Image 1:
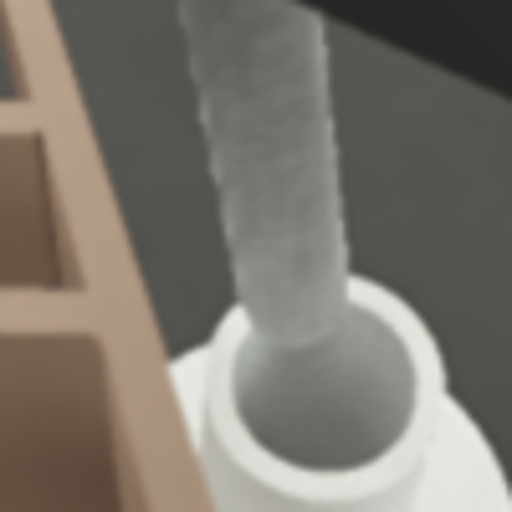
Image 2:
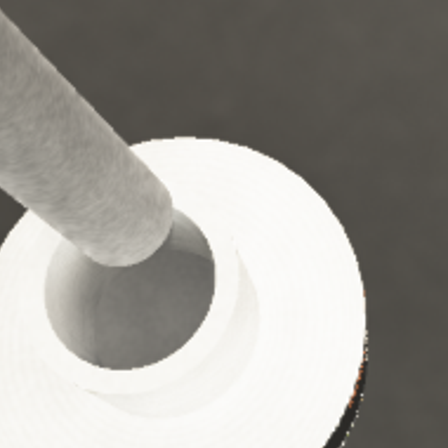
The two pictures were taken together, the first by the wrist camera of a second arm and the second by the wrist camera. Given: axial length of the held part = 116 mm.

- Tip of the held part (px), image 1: (294,292)
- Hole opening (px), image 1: (324,381)
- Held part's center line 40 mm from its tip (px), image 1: (254,35)
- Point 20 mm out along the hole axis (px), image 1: (346,264)
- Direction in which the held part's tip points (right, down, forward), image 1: [0.06, 0.65, 0.76]
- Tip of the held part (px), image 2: (124,217)
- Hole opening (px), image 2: (130,282)
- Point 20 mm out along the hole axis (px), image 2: (98,247)
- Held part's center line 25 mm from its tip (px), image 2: (37,137)
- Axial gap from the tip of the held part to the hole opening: 9.4 mm
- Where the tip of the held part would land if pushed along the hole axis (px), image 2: (138,235)
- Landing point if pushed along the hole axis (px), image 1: (286,346)
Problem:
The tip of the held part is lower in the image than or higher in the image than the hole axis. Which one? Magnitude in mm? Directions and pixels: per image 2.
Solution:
Higher, 4.6 mm
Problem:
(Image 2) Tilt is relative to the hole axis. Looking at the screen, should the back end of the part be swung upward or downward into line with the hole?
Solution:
downward
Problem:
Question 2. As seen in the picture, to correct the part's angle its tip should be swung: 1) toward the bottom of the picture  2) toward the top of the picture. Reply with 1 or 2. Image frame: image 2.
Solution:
2
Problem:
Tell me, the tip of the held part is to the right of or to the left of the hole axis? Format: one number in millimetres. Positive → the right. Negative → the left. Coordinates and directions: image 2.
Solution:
0.2
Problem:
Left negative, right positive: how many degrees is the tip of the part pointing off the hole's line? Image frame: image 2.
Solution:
8°
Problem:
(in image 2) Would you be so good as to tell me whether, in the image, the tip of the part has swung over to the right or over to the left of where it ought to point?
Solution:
It has swung 8° over to the right.
